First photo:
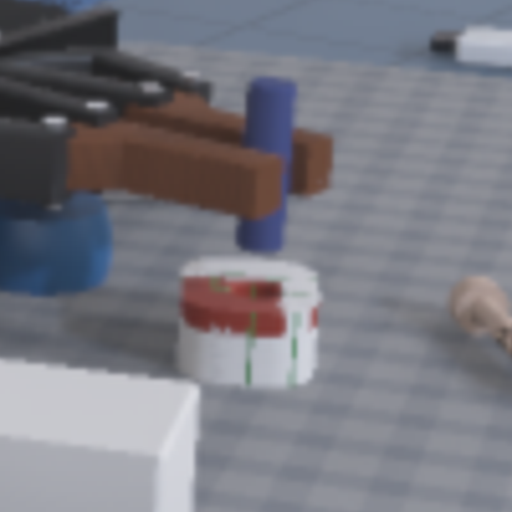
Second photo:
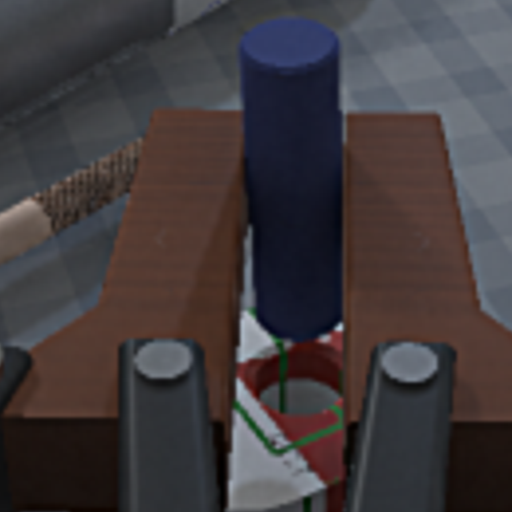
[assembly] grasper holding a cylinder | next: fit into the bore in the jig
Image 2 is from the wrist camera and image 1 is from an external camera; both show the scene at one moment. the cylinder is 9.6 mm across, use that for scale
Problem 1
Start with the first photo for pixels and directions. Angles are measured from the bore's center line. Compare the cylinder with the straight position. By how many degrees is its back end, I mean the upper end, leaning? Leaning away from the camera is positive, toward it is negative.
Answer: +2°
